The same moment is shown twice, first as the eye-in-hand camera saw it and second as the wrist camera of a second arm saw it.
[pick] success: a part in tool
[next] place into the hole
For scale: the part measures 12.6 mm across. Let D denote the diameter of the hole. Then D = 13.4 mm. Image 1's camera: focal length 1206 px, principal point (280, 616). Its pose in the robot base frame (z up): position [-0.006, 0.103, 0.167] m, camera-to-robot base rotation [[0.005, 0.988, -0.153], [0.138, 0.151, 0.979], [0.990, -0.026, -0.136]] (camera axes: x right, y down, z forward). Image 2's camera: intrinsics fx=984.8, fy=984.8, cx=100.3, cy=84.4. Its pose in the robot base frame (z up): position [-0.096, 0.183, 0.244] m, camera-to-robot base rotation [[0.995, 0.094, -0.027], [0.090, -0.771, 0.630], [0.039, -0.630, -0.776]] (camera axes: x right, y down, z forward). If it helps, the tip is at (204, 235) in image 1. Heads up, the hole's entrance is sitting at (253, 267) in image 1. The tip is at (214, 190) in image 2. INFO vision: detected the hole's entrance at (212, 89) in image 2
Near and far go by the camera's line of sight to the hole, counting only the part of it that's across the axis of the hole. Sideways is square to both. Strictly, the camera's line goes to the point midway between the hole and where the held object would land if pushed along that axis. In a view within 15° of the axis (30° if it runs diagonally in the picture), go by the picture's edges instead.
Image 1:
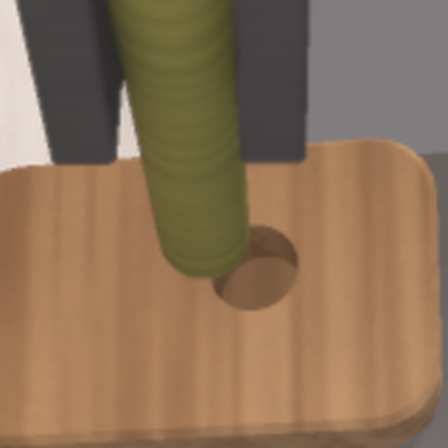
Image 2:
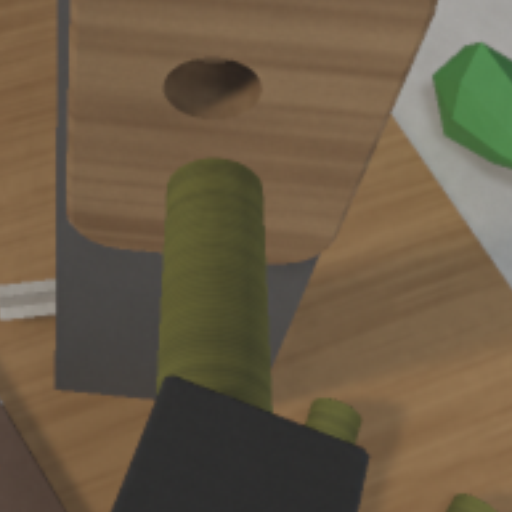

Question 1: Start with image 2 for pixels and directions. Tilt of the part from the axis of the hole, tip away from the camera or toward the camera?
away

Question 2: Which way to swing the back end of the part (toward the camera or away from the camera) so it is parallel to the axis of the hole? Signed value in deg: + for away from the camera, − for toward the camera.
8

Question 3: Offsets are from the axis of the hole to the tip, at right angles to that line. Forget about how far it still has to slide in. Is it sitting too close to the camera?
No

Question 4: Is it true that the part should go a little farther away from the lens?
No

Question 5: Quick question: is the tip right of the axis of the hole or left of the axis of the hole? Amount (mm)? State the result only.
right, 0.6 mm

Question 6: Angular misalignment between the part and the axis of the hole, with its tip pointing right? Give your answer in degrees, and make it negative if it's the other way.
-1
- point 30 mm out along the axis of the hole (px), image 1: (214, 162)
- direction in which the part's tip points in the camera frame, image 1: [0.00, 0.16, 0.99]
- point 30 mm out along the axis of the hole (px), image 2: (207, 288)
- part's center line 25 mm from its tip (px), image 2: (213, 358)
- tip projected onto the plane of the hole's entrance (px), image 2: (216, 111)
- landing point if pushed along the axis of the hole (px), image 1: (222, 276)
